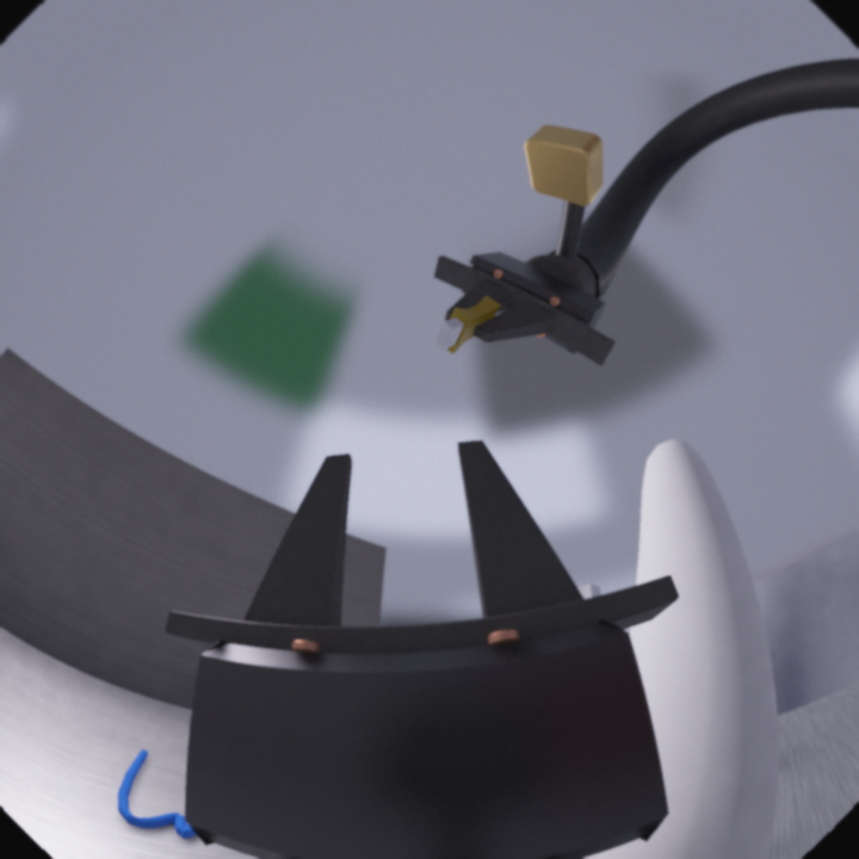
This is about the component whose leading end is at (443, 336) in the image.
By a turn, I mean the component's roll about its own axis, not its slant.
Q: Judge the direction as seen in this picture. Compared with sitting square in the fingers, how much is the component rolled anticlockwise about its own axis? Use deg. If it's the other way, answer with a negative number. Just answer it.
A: -9.7
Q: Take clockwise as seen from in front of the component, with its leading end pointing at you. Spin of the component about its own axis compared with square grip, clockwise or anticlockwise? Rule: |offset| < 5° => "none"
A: clockwise
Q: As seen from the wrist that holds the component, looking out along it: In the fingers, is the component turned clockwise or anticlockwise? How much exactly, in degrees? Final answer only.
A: 9.7° anticlockwise
